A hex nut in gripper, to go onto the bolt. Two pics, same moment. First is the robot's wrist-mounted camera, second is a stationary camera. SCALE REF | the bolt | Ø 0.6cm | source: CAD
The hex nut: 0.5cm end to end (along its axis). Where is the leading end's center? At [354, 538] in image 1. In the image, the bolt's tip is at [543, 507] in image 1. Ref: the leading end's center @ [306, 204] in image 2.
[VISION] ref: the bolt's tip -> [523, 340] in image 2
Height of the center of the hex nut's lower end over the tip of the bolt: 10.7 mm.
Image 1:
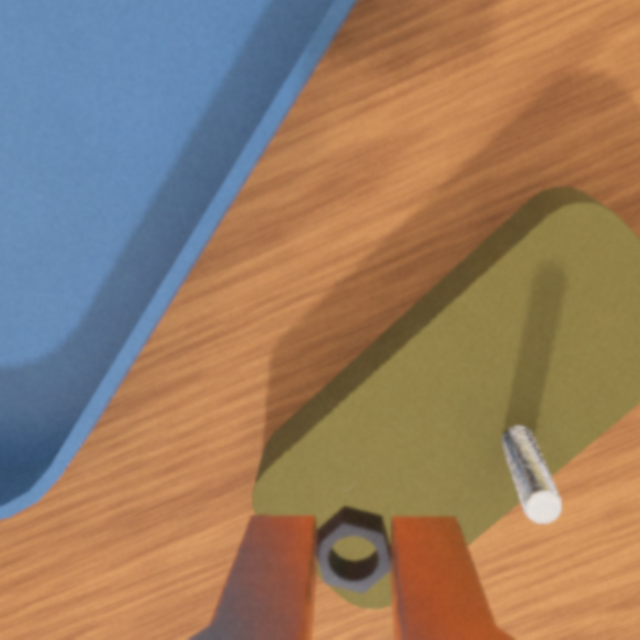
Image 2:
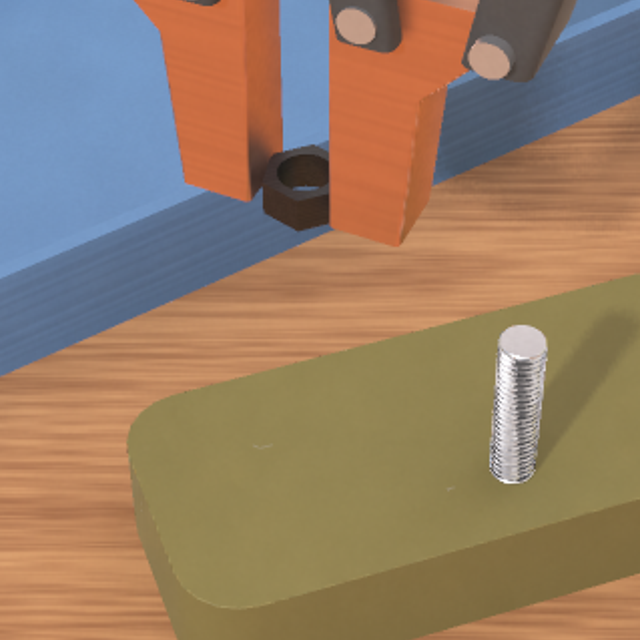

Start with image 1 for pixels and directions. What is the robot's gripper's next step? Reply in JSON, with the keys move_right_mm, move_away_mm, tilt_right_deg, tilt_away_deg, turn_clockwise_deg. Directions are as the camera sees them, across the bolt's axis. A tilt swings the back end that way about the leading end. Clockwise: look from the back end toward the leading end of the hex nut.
{"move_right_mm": 28.5, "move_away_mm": 6.9, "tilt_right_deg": 1, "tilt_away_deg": 1, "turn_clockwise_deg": 0}
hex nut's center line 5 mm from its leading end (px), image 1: [353, 558]
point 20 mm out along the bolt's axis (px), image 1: [574, 588]
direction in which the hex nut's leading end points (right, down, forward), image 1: [0.02, -0.24, 0.97]
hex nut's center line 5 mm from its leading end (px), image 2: [305, 172]
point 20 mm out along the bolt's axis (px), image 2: [534, 217]
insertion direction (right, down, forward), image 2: [0.06, 0.74, 0.68]
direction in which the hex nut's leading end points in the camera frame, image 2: [0.07, 0.75, 0.66]
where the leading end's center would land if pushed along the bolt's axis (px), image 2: [307, 267]
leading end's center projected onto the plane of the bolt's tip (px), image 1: [355, 499]
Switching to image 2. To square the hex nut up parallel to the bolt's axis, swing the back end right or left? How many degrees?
0°
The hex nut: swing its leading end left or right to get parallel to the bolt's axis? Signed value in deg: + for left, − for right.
0
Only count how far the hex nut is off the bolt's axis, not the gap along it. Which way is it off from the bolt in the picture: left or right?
Left
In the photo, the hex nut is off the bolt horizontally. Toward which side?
The left side
